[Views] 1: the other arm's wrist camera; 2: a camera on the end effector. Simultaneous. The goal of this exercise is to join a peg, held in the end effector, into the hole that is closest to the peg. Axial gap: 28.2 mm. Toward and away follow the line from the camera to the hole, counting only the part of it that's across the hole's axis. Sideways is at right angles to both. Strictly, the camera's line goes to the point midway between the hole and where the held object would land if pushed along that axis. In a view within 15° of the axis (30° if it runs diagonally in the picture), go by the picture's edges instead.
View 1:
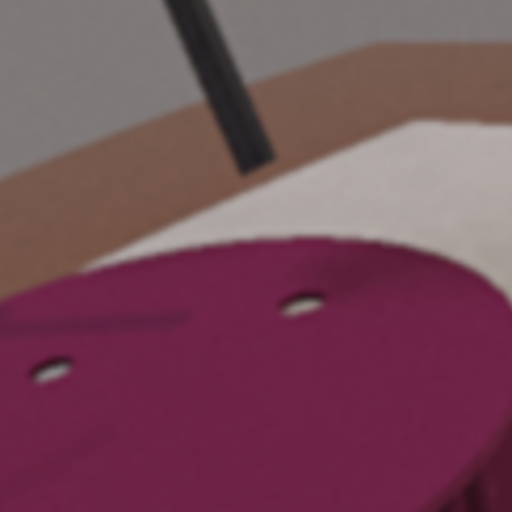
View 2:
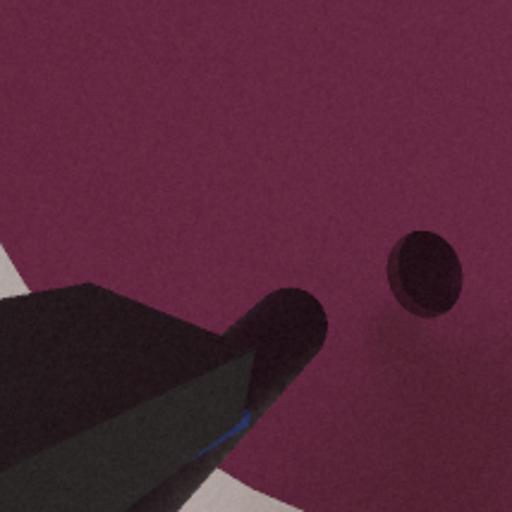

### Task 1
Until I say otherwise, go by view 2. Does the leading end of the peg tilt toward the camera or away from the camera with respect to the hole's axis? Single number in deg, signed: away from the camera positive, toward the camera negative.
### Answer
21
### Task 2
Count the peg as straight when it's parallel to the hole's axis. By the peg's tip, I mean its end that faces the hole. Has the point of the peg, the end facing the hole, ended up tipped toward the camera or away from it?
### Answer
Away from it
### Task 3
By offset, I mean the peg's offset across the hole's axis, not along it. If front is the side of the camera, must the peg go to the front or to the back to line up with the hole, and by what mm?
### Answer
To the back, 2.0 mm.
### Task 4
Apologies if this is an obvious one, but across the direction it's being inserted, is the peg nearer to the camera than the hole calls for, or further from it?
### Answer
nearer
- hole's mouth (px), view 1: [301, 301]
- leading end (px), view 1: [259, 167]
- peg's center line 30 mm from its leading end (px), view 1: [196, 25]
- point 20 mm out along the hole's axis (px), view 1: [281, 205]
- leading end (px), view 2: [288, 327]
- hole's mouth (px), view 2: [424, 274]
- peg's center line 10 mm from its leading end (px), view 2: [263, 352]
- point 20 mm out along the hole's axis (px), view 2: [328, 328]
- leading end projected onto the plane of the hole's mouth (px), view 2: [429, 251]
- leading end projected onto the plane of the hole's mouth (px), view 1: [288, 305]
